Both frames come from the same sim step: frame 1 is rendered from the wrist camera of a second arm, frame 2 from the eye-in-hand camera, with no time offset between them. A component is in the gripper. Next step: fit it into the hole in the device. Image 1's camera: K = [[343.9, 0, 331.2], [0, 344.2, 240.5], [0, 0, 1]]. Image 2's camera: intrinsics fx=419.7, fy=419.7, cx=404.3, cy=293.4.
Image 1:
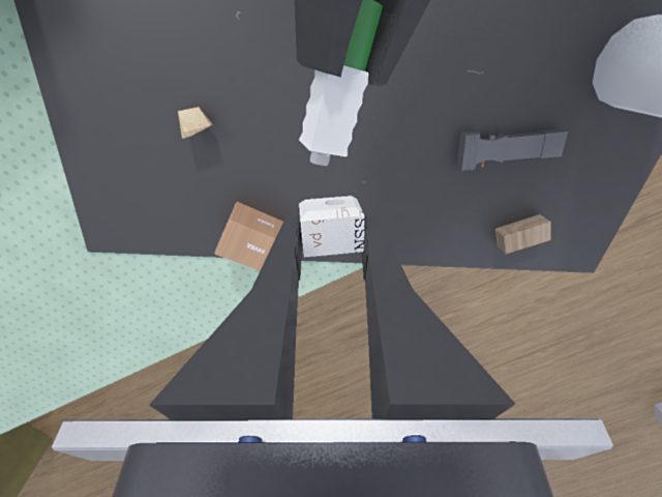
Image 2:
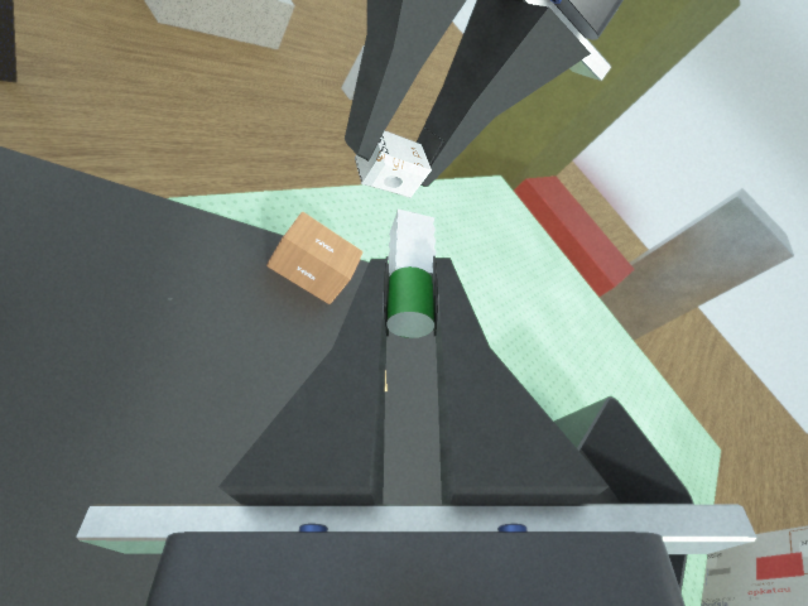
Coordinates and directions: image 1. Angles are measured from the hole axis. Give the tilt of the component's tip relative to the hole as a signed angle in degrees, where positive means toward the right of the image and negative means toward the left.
-17°
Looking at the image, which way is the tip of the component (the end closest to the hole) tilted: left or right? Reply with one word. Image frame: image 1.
left
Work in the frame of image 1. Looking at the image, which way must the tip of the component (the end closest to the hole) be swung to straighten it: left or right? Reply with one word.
right
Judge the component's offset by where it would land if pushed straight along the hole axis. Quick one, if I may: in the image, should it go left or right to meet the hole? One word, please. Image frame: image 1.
right
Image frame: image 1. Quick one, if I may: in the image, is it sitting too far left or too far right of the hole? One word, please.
left
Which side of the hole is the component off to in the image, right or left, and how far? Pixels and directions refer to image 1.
Left, 4.6 mm
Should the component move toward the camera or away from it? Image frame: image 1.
toward
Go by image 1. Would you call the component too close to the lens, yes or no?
No
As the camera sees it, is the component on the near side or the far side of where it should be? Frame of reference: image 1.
the far side
